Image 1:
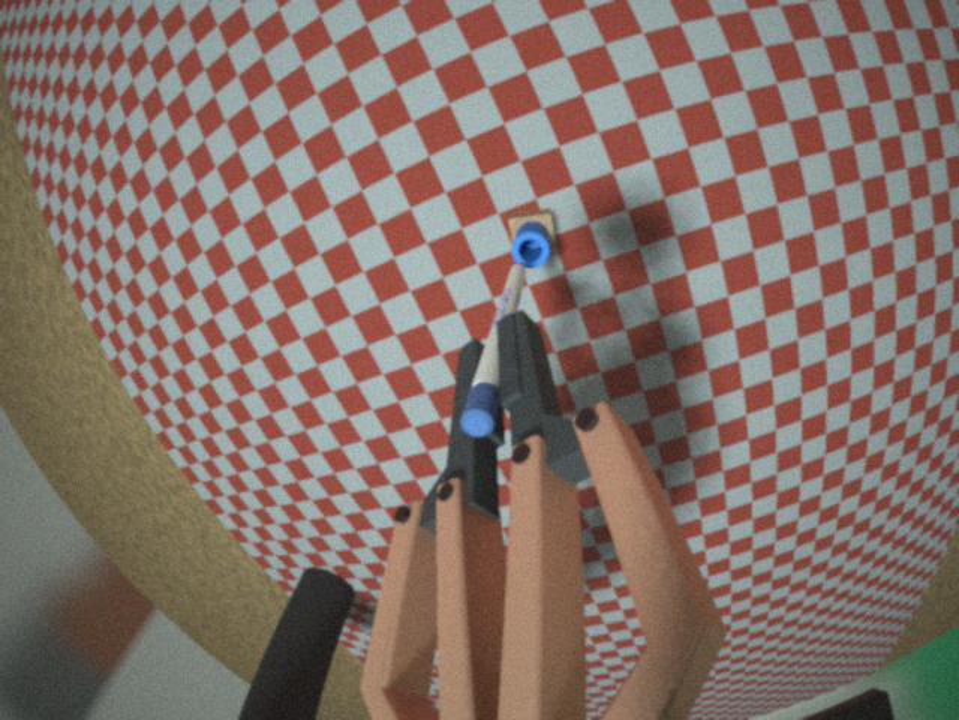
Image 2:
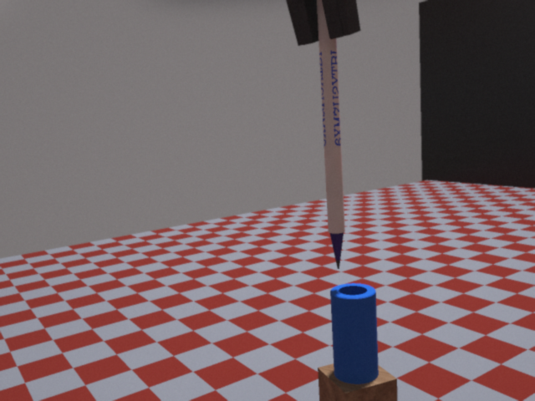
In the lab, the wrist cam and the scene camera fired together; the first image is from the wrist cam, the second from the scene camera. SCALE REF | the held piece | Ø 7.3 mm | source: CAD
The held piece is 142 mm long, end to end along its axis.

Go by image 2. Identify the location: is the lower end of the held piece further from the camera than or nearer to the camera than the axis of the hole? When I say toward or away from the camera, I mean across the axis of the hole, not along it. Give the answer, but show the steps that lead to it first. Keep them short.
Image 2: leading end at x=338, y=268, hole at x=352, y=290
Image 1: leading end at x=520, y=263, hole at x=530, y=250
Let g be the gap along the axis, d the offset away from image 2's camera, and s the offset to the right in image 2
s ≈ -5.9 mm
In image 2 it looks 9.4 mm out along the axis: 0.94 g + 0.33 d = 9.4
In image 1 it looks -3.7 mm across the axis (right is positive): -0.99 d + 0.17 s = -3.7
Solving: g = 9.0 mm, d = 2.7 mm
=> Further
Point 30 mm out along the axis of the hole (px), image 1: x=527, y=264
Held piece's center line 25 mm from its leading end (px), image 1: x=516, y=276
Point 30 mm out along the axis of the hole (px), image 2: x=350, y=223
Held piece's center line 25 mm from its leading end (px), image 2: x=335, y=213
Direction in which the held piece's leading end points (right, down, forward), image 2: [0.07, 0.99, 0.16]
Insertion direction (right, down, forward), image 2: [0.06, 0.99, 0.16]
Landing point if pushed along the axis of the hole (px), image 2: x=339, y=288
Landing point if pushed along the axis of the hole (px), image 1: x=521, y=258
